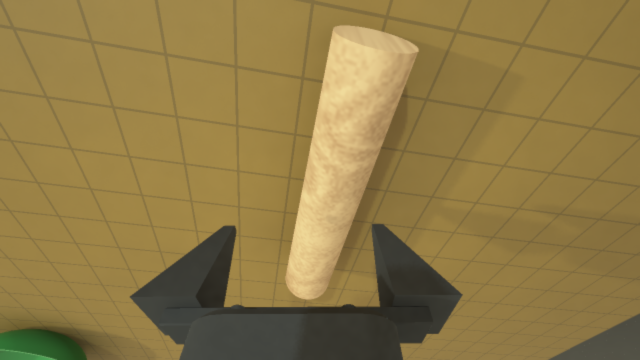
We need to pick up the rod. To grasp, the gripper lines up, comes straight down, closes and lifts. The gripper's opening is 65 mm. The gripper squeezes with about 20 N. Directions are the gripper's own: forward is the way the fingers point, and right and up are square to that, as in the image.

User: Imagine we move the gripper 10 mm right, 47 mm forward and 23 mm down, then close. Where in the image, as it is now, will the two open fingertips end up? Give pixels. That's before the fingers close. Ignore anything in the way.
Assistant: (275, 195) and (373, 194)

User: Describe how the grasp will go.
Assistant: It's held firmly, and lifts cleanly.

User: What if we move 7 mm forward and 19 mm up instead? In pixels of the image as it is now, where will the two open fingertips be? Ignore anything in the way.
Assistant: (230, 189) and (374, 187)

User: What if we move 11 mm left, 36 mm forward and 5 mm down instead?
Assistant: (233, 186) and (343, 184)

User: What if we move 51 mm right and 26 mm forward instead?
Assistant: (338, 190) and (458, 188)

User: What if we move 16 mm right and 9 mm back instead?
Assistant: (265, 243) and (409, 242)

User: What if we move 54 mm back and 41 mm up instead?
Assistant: (143, 291) and (423, 289)

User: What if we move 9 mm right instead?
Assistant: (254, 228) and (390, 227)
